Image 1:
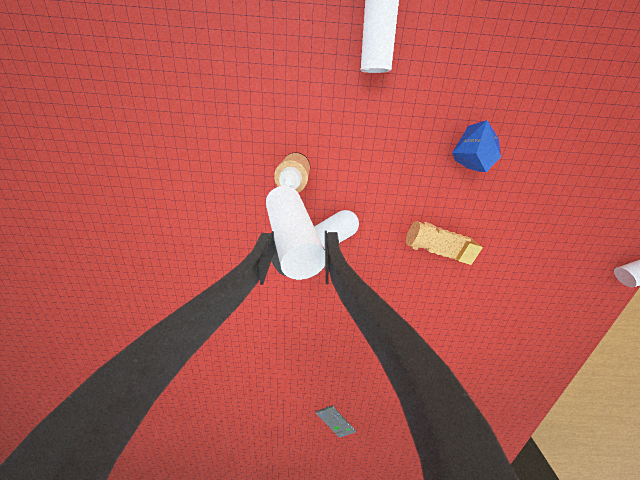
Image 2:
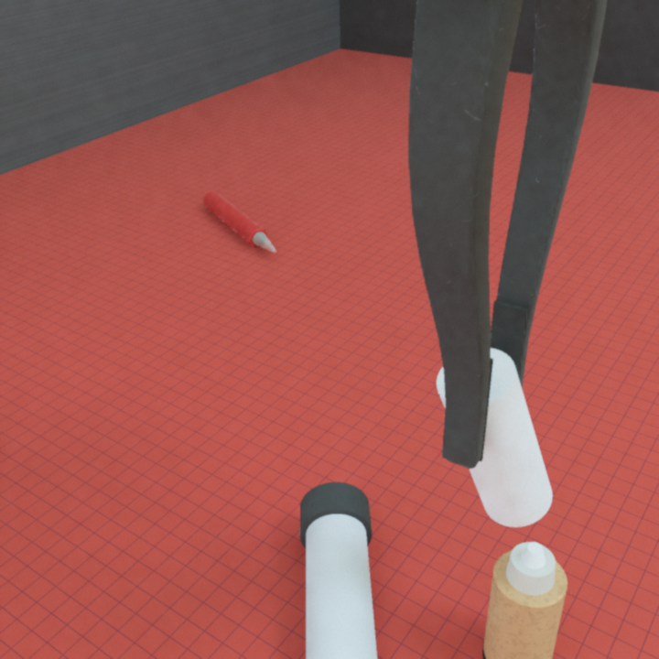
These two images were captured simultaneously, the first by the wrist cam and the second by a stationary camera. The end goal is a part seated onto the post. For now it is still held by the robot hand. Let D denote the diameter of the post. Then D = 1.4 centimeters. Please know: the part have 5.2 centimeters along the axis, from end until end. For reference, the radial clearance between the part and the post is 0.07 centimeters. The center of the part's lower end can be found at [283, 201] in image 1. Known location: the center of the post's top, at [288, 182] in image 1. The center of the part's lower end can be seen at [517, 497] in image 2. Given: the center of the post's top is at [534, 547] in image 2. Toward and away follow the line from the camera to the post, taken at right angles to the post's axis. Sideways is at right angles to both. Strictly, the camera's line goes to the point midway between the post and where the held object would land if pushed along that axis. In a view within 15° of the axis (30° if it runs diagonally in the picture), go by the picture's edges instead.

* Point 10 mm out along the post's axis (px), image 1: [286, 186]
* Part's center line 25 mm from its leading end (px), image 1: [291, 226]
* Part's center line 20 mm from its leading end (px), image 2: [502, 455]
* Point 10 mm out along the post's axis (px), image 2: [539, 523]
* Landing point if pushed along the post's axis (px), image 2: [512, 534]
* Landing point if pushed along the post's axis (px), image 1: [286, 194]
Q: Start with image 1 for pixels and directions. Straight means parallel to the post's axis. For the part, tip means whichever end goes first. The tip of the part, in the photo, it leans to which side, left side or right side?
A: left
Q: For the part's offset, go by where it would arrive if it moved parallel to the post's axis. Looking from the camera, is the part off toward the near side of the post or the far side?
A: Far side
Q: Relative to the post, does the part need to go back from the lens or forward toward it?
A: Forward toward the lens, 7.4 mm.
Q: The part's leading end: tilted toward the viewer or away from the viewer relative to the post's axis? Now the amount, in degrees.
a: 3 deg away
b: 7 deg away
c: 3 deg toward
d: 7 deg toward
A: c
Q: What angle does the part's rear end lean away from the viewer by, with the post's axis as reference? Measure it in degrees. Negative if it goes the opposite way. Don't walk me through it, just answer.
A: 3
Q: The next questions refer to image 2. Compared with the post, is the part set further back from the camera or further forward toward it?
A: Further back
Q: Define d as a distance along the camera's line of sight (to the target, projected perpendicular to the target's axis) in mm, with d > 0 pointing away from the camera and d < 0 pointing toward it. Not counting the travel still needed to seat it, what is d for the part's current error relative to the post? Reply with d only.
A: 3.3
